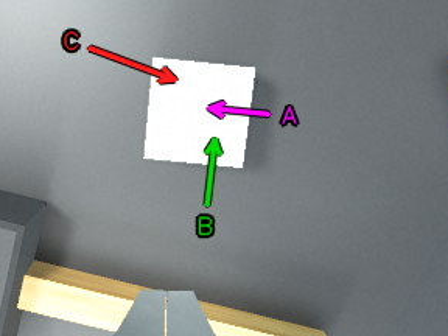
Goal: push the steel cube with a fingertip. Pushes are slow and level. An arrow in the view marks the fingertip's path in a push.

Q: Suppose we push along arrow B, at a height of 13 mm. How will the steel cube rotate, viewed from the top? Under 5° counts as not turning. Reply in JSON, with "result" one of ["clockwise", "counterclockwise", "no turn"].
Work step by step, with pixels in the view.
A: The push goes from (207, 204) to (214, 140).
In the view, it goes mostly up.
The center of mass is at (196, 108).
The push's line passes right of the center of mass.
Pushing up, right of the center of mass, turns it counterclockwise.
Answer: {"result": "counterclockwise"}
